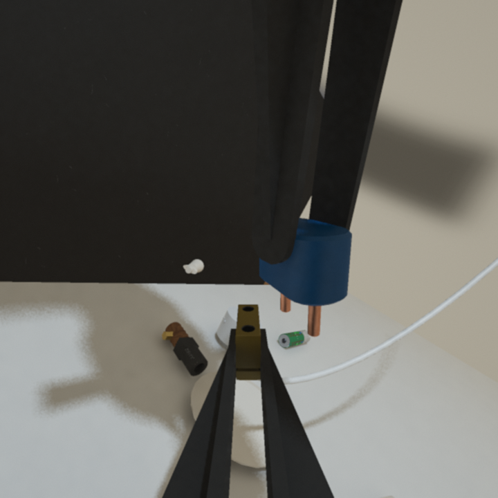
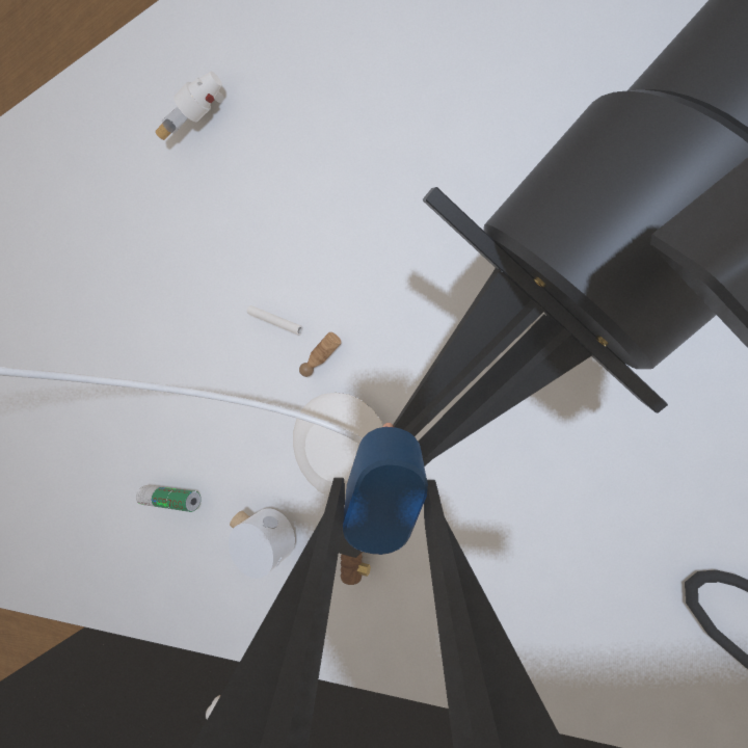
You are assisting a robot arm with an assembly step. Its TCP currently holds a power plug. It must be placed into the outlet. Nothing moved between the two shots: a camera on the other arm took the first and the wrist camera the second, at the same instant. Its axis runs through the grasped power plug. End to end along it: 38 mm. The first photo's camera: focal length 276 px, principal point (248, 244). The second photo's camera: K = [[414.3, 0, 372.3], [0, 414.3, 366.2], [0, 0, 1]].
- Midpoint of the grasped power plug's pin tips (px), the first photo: (298, 321)
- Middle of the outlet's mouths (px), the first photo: (248, 317)
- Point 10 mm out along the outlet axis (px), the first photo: (248, 298)
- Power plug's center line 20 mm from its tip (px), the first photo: (299, 272)
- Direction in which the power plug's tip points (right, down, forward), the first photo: [0.02, 0.97, 0.26]
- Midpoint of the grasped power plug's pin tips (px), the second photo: (381, 447)
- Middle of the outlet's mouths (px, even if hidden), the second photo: (379, 492)
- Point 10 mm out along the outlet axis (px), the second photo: (378, 507)
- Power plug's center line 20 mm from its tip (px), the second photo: (383, 477)
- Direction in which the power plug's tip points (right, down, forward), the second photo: [-0.01, -0.36, 0.93]
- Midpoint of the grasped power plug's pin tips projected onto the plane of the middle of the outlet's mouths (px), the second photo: (381, 431)
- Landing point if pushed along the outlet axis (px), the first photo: (297, 349)
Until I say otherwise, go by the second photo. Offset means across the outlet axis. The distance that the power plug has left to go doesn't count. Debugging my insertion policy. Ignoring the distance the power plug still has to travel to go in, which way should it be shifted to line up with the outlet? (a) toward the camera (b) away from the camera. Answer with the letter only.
b
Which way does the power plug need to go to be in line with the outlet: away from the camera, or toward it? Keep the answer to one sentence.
It needs to go away from the camera.
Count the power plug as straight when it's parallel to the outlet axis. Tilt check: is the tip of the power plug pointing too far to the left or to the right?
left
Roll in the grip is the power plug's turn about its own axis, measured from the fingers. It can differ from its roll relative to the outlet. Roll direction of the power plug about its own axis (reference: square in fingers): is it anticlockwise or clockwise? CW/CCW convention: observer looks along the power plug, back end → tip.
Clockwise
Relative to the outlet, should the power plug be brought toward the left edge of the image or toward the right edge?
It should be brought toward the left edge.
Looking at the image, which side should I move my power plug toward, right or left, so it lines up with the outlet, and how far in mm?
Left, 1 mm
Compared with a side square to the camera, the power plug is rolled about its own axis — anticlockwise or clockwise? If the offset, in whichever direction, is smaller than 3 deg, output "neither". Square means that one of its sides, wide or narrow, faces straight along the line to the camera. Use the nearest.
Clockwise
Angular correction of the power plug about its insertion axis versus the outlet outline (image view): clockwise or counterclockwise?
clockwise
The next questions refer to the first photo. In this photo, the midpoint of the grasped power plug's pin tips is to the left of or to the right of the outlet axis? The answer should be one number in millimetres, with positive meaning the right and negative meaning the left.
21
